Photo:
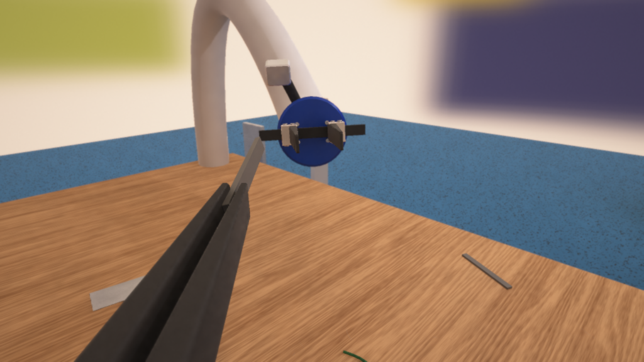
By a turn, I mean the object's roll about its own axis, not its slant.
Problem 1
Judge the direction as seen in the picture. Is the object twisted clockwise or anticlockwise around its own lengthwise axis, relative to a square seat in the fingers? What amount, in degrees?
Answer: 17.1° anticlockwise
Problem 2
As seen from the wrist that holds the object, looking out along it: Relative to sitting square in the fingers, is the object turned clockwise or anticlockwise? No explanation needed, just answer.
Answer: anticlockwise
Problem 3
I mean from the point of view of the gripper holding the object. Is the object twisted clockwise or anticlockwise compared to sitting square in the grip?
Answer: anticlockwise
